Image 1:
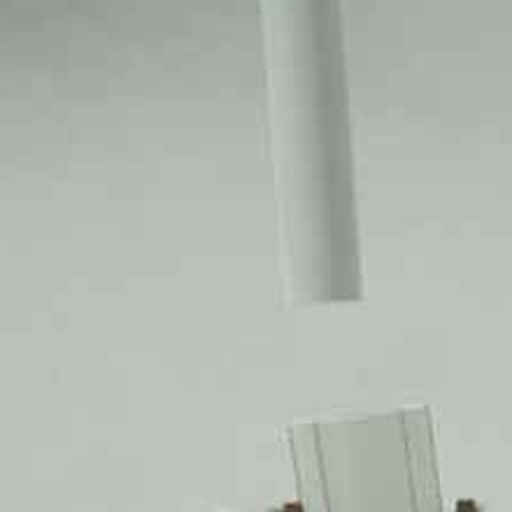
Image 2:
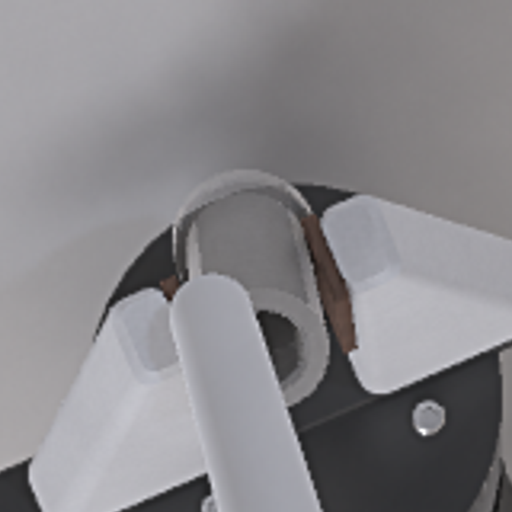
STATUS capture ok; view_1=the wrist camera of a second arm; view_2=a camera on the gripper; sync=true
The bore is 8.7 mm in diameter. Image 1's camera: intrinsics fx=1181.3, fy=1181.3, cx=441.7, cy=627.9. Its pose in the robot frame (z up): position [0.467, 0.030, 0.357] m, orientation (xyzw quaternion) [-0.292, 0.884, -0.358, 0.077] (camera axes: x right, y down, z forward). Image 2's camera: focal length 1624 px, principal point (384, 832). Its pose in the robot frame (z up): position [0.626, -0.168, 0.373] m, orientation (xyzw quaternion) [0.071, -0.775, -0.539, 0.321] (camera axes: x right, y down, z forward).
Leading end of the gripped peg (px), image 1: (325, 303)
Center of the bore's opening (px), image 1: (357, 413)
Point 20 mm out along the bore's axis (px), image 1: (326, 200)
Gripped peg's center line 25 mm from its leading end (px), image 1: (305, 44)
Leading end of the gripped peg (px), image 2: (211, 314)
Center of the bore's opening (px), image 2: (263, 352)
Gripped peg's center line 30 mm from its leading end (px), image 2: (258, 475)
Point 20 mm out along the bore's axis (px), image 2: (279, 449)
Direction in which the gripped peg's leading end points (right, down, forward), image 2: [-0.21, -0.68, 0.71]
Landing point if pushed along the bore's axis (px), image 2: (204, 263)
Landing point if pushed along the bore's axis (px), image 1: (341, 411)
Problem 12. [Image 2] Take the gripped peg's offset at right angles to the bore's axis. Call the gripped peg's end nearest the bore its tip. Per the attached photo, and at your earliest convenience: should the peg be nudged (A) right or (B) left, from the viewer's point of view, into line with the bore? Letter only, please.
A
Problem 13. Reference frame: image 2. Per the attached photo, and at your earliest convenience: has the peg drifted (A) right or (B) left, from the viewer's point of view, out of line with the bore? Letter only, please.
B
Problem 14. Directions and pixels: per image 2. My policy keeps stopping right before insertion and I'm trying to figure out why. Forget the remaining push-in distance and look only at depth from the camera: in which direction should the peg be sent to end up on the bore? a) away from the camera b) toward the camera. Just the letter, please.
a
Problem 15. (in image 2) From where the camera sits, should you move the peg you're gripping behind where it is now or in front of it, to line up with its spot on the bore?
Behind
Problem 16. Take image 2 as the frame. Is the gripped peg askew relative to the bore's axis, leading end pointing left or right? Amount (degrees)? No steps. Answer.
Left, 4.5 deg
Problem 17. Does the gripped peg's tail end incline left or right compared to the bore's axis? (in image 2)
Right
